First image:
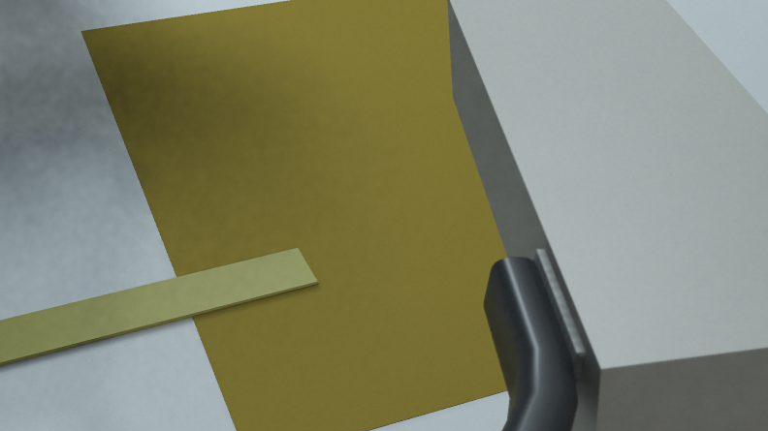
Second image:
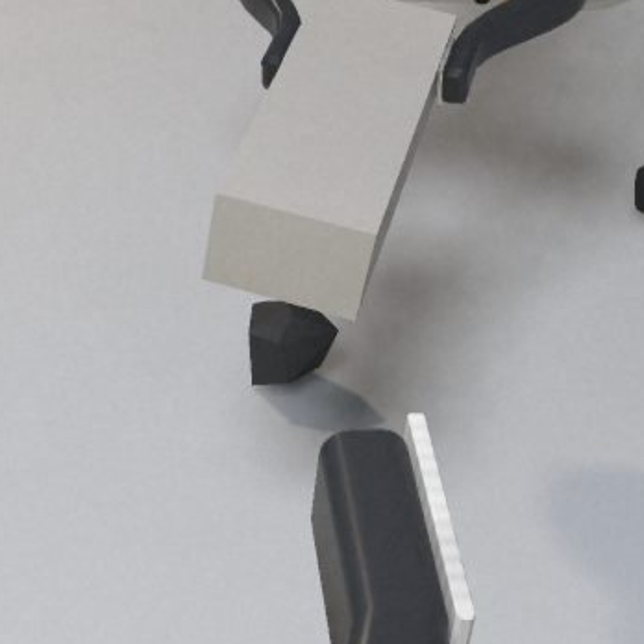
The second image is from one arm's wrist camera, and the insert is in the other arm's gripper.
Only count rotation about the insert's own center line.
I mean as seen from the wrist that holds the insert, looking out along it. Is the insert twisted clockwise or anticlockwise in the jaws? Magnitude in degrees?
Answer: anticlockwise, 11°
